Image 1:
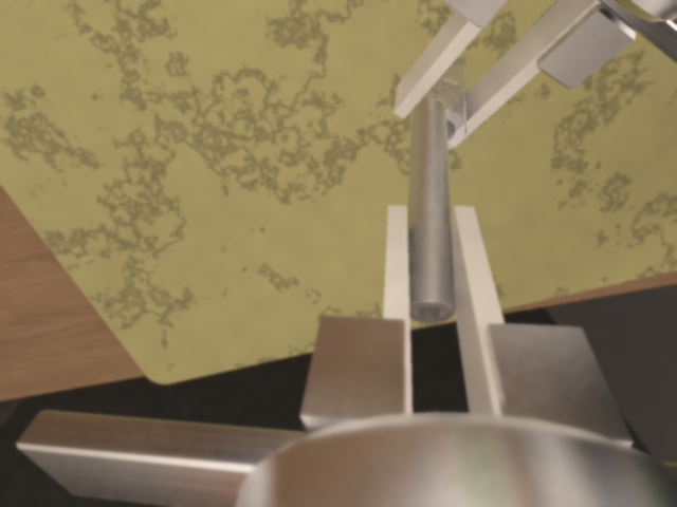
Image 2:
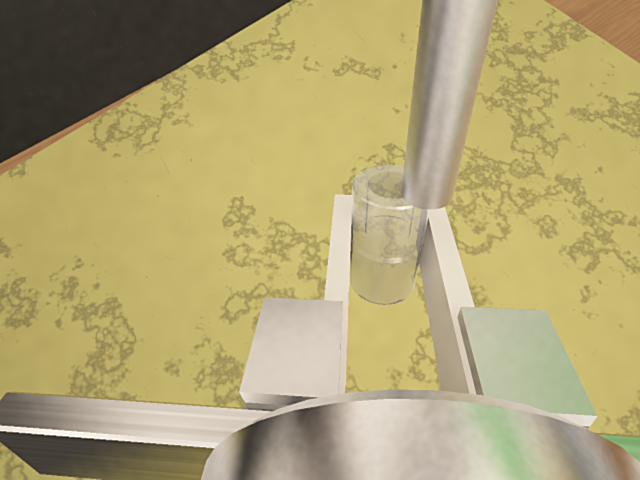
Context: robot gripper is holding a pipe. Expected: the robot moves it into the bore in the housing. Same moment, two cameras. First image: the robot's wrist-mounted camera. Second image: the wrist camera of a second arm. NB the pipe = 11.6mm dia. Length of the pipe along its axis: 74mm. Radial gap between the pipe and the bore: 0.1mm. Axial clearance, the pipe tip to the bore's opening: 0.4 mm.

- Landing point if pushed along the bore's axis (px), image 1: (428, 113)
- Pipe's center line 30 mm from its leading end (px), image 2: (450, 54)
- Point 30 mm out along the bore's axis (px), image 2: (407, 48)
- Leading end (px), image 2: (426, 193)
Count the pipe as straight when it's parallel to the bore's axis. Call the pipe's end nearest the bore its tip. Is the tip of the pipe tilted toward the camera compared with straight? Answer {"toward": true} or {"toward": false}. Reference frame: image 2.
{"toward": false}
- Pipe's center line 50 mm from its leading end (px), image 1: (428, 231)
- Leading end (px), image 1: (428, 114)
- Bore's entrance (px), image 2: (392, 184)
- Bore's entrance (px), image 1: (438, 132)
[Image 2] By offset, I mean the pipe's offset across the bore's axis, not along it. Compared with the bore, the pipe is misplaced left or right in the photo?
Right
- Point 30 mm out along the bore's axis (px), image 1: (435, 196)
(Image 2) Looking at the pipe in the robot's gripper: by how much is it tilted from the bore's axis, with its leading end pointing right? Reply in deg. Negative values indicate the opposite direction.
1
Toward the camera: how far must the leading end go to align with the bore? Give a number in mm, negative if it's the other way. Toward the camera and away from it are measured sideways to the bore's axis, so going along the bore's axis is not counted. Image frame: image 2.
-3.1
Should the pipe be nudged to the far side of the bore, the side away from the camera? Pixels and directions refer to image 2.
Yes
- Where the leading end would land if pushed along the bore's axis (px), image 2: (426, 195)
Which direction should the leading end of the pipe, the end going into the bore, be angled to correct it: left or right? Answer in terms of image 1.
right
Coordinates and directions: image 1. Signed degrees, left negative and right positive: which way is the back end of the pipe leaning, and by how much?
+2°
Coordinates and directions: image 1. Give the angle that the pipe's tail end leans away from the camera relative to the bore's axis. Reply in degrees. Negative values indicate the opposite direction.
-1
